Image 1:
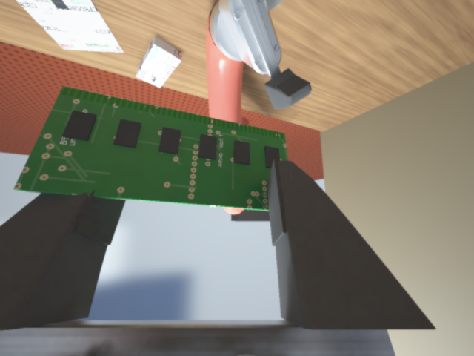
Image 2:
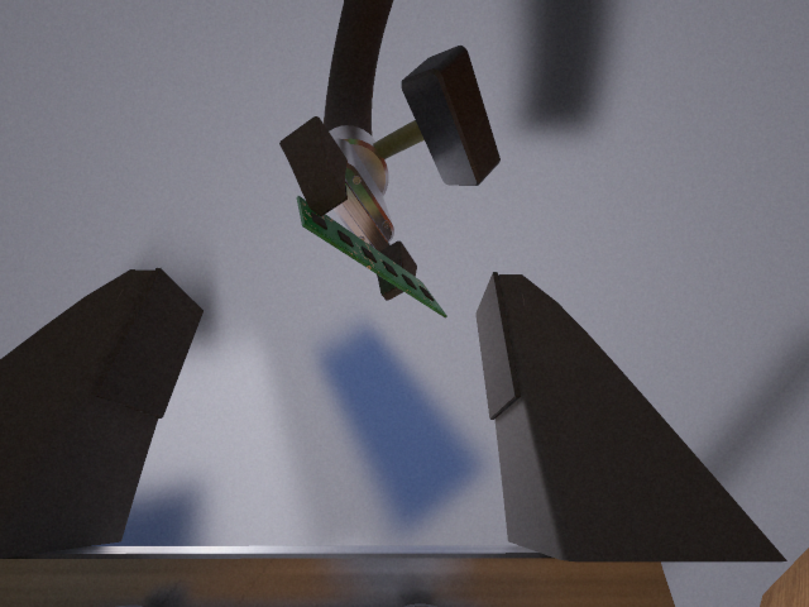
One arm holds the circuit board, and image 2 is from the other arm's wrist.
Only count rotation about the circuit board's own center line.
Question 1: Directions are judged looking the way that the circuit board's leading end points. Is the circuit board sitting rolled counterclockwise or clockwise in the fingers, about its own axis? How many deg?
clockwise, 17°
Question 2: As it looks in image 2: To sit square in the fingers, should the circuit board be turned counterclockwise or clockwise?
clockwise
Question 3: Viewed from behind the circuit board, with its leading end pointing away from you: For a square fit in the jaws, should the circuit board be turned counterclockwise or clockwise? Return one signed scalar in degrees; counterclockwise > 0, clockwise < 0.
17
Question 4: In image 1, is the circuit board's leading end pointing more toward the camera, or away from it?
away
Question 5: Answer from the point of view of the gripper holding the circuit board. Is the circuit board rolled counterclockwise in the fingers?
no
